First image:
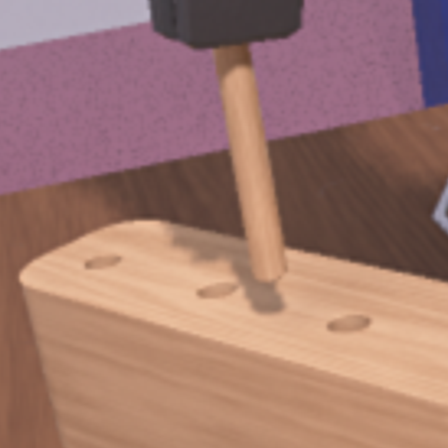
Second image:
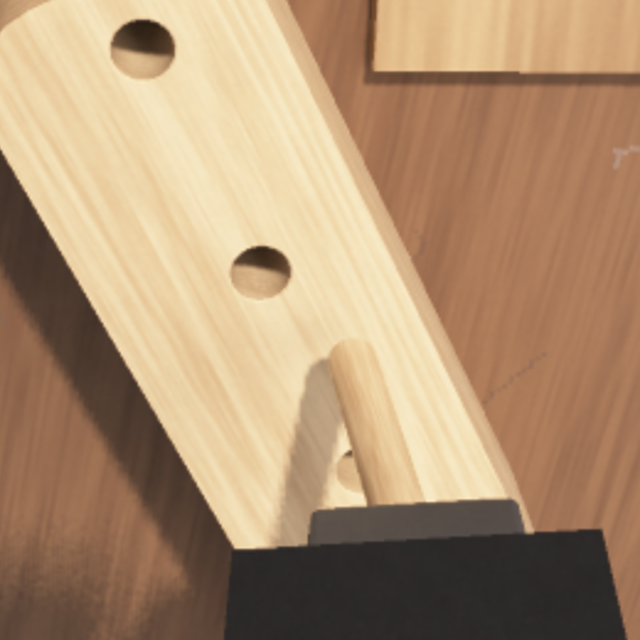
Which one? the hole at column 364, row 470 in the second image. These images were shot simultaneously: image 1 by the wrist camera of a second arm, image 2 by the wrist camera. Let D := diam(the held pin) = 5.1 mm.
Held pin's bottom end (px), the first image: (270, 274)
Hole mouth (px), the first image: (216, 289)
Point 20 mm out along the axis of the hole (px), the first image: (194, 170)
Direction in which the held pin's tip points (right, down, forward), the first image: [0.13, 0.87, 0.47]
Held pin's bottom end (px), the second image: (351, 358)
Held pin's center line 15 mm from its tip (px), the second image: (374, 432)
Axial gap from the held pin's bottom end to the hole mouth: 8.4 mm
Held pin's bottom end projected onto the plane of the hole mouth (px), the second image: (341, 318)
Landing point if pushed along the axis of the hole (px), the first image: (279, 326)
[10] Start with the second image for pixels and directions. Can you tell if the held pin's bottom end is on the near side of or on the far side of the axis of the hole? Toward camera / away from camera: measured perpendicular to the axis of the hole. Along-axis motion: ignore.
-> Near side
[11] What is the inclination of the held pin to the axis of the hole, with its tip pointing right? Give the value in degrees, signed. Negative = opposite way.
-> -2
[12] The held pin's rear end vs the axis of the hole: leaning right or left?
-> Right
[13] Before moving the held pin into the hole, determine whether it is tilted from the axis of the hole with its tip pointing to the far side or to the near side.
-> Far side
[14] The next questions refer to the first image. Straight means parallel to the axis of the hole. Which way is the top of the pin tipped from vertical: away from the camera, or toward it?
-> toward
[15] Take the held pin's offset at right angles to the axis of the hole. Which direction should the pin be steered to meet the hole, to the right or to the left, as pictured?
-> It should be steered to the left.
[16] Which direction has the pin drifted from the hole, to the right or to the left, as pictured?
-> It has drifted to the right.
